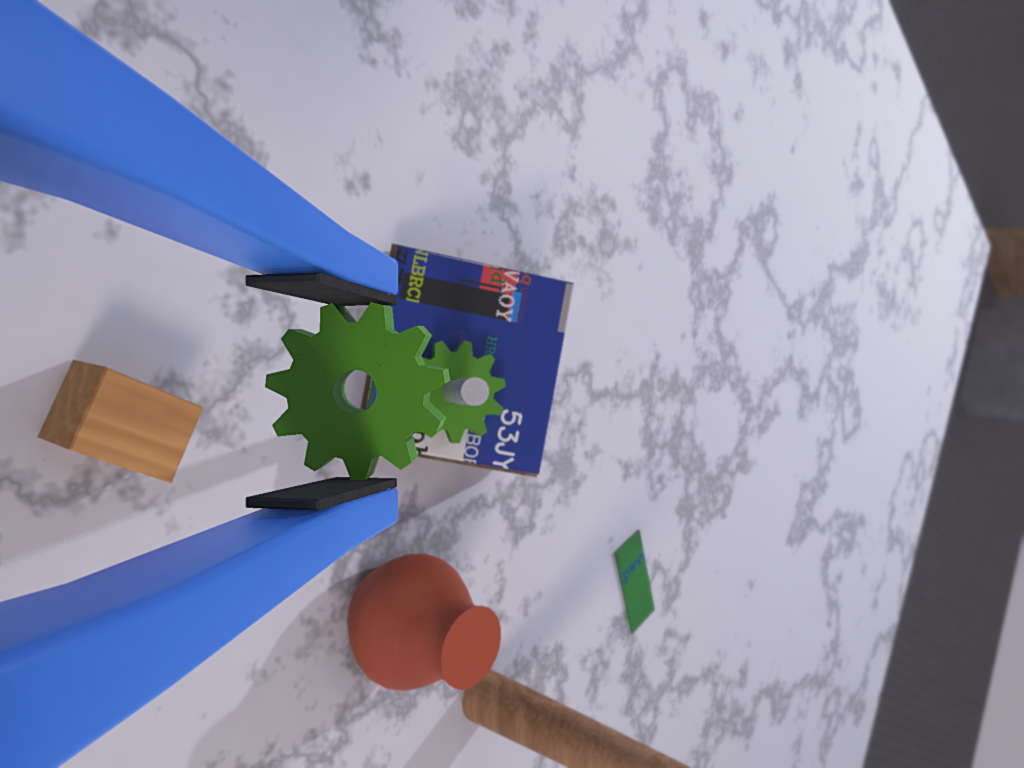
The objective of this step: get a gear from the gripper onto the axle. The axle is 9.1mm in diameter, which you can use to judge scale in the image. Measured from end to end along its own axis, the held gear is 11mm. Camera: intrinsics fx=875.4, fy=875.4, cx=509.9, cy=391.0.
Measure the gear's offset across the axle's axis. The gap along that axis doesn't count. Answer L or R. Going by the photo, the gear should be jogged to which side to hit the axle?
R

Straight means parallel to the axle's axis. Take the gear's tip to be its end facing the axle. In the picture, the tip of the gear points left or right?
right

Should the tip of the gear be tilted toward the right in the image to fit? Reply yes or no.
no

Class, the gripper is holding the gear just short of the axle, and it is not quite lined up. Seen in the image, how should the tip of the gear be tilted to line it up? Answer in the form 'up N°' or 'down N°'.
down 4°

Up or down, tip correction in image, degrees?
Down 4°

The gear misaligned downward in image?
No

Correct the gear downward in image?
Yes
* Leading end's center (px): x=364, y=388
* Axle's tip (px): x=475, y=391
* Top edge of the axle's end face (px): x=475, y=377
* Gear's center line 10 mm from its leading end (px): x=355, y=391
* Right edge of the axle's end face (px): x=489, y=391
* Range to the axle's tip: 28.0 cm
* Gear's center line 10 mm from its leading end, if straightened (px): x=365, y=388
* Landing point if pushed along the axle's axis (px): x=359, y=389
